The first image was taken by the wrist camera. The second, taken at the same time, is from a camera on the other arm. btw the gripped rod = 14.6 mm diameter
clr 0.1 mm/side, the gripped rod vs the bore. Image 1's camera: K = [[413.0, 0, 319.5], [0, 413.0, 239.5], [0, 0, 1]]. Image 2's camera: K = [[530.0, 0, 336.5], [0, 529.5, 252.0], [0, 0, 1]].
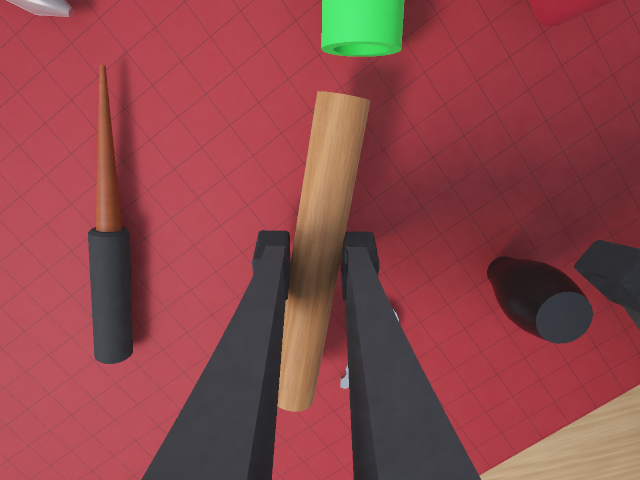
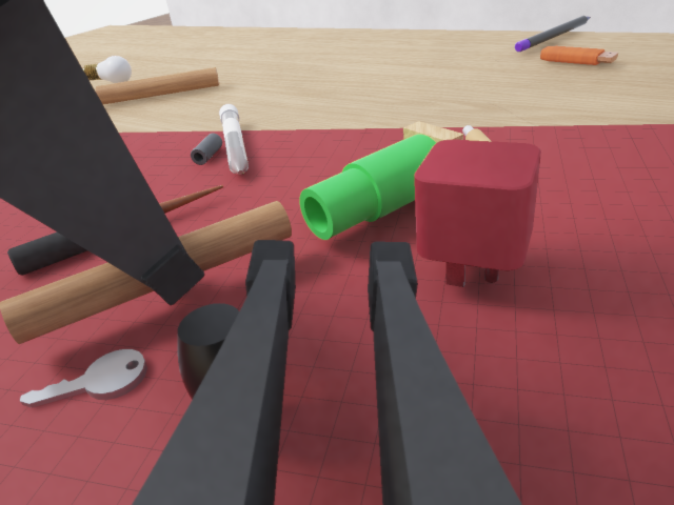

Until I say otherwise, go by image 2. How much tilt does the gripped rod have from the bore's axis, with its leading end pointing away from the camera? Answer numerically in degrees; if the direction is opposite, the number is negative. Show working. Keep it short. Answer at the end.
Leading end at (282, 219)
50 mm back along its center line: (152, 269)
If it were straight, that would be at (158, 277)
The difference has a component of 3.6 px further from the camera
At about 0.55 px/mm, that's 3.6 / 0.55 = 6.5 mm
Its tail end leans asin(6.5 / 50) = 7° that way, so its leading end points nearer to the camera
Answer: -7

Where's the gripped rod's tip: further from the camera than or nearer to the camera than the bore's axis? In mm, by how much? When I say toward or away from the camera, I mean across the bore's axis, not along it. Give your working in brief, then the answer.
Image 2: leading end at (282, 219), bore at (315, 214)
Image 1: leading end at (343, 96), bore at (361, 49)
Let g be the gap along the axis, d the offset away from image 2's camera, and s the offset downward in image 2
s ≈ -3.7 mm
In image 2 it looks 11.9 mm out along the axis: 0.88 g + 0.47 d = 11.9
In image 1 it looks -4.2 mm across the axis (right is positive): -0.89 d + 0.46 s = -4.2
Solving: g = 12.0 mm, d = 2.8 mm
Answer: 2.8 mm further
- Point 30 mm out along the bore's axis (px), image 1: (356, 163)
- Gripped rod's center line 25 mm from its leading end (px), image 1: (328, 187)
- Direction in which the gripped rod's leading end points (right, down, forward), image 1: [0.16, -0.95, -0.26]
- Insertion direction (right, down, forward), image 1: [0.02, -0.97, -0.25]
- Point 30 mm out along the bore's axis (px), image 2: (248, 246)
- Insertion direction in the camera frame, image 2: [0.78, -0.42, 0.47]
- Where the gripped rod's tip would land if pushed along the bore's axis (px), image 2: (308, 207)
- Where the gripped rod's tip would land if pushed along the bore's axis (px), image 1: (345, 48)
